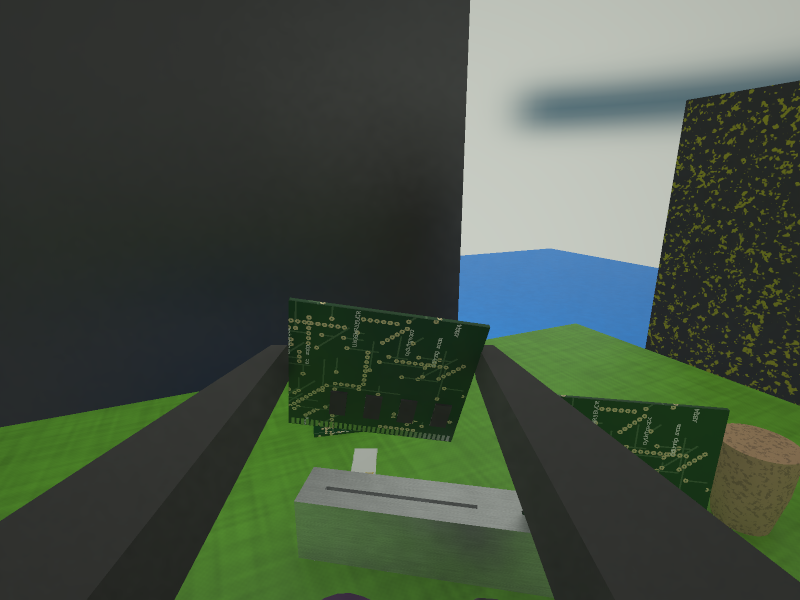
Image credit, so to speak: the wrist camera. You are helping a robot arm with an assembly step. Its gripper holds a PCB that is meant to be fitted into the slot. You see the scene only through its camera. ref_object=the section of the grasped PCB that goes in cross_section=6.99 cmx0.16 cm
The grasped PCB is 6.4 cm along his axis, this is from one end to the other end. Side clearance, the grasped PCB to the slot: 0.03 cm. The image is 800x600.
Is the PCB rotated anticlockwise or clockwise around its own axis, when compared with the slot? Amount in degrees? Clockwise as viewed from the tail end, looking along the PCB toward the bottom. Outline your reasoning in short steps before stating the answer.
Across its bottom, its midline runs from [292, 422] to [447, 440]
Matched to the slot, that would run from [296, 411] to [447, 451]
So it's rolled about 10° anticlockwise
Answer: 10 degrees anticlockwise

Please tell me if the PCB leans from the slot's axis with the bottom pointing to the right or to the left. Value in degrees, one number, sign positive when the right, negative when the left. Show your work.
Bottom at [370, 431]
50 mm back along its center line: [386, 342]
If it were straight, that would be at [368, 320]
The difference has a component of 17.9 px to the right
At about 2.64 px/mm, that's 17.9 / 2.64 = 6.8 mm
Its tail end leans asin(6.8 / 50) = 8° that way, so its bottom points to the left
Answer: -8

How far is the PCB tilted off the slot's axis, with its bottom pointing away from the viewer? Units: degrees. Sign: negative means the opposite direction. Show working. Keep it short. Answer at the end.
If it were straight, the PCB would be seen about 57° from end-on
It's seen about 39° from end-on
Its tail end leans 57 - 39 = 18° toward the viewer, so its bottom points away from the viewer
Answer: 18

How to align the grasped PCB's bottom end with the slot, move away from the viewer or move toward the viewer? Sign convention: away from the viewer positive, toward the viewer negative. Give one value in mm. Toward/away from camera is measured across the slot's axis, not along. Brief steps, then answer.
Bottom at [370, 431], slot at [399, 497]
Gap along the axis ≈ 36.1 mm
Pushed straight in, it lands at [372, 501]
Its miss has a component of 3.9 px toward the viewer
Scale that way ≈ 1.59 px/mm
Offset = 3.9 / 1.59 = 2.5 mm
Answer: 2.5

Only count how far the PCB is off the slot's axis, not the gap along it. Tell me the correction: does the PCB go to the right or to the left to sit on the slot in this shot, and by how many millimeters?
To the right, 12.2 millimeters
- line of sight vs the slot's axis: 49 degrees
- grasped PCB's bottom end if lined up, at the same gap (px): [399, 427]
